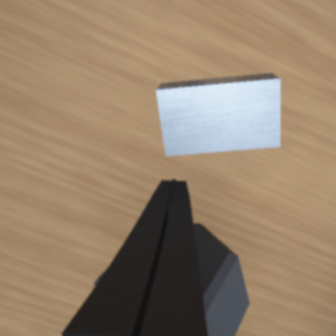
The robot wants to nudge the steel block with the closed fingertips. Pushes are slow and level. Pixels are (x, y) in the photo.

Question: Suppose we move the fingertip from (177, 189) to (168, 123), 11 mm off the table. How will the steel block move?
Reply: It slides, and turns clockwise by about 35° (seen from above).
